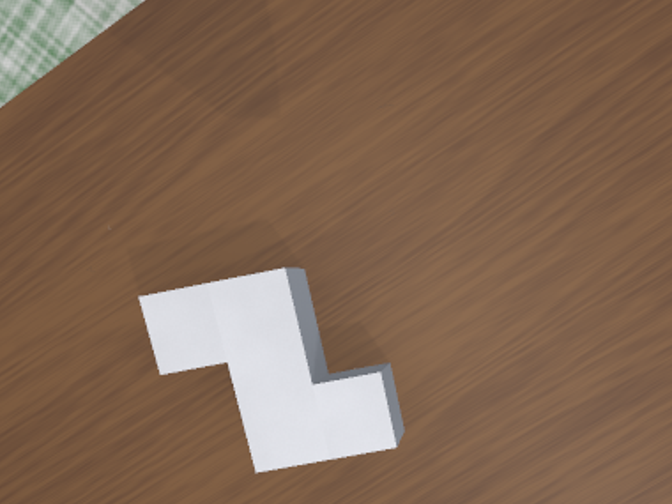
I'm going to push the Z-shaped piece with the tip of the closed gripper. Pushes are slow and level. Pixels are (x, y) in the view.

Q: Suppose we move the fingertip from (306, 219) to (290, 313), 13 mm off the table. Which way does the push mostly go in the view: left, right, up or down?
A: down

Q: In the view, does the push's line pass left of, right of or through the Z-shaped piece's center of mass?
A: Through it

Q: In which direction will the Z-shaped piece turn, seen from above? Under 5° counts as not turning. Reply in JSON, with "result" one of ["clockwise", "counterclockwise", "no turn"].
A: {"result": "no turn"}
